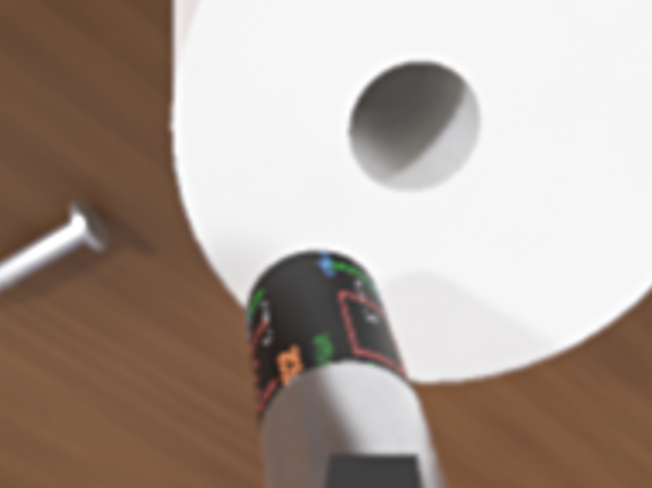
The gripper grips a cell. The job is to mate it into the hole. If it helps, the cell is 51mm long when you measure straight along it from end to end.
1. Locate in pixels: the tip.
(313, 307)

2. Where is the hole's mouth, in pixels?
(415, 129)

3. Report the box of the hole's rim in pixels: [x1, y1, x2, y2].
[347, 59, 481, 193]

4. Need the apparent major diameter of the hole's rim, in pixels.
140 px

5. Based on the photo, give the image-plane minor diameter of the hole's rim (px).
127 px

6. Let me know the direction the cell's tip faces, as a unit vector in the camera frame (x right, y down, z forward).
[-0.17, -0.57, 0.80]

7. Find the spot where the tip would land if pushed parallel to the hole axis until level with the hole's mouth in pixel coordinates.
(302, 258)

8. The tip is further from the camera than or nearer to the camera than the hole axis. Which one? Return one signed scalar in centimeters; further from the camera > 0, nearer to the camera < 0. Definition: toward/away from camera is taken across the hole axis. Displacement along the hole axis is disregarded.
+0.99

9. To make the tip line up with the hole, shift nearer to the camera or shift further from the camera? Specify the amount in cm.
nearer, 0.99 cm

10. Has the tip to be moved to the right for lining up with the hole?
yes

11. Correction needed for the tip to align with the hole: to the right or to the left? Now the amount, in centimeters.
right, 1.68 cm

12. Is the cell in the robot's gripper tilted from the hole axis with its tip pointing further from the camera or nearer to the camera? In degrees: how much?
0°
